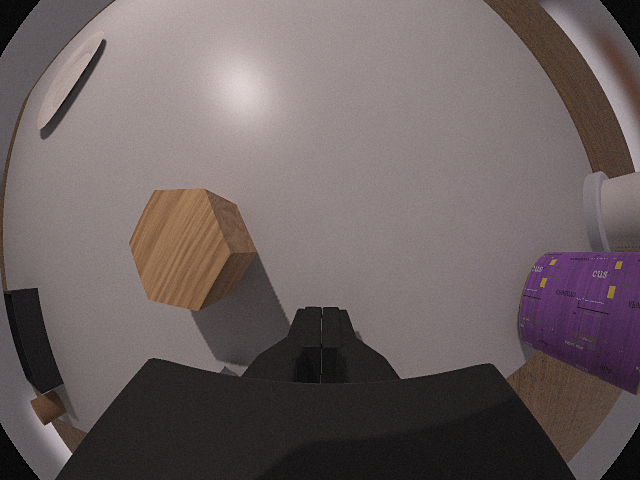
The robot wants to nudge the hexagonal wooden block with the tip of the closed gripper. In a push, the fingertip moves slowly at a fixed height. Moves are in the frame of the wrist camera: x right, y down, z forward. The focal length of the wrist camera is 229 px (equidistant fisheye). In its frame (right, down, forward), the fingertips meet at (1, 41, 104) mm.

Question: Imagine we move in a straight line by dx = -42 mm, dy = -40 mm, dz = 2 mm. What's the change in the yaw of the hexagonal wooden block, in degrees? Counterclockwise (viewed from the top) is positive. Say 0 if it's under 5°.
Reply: 18
